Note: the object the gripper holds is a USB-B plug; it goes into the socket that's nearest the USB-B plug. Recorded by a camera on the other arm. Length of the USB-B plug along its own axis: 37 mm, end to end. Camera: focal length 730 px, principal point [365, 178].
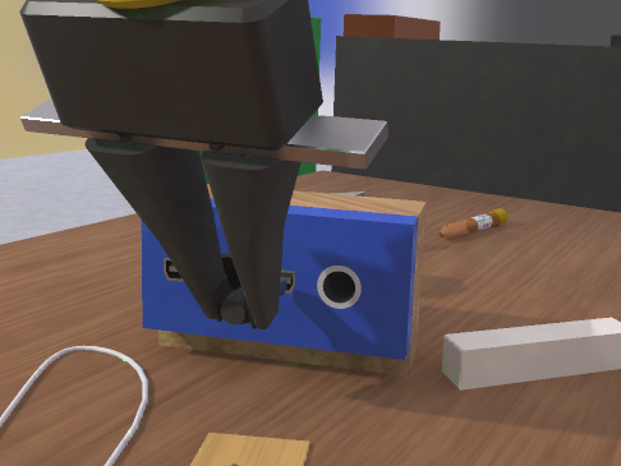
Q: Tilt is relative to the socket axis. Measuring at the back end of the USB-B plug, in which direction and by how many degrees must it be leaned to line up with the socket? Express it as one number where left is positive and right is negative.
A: -11°
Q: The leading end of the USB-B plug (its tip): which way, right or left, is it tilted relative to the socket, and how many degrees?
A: Right, 11°
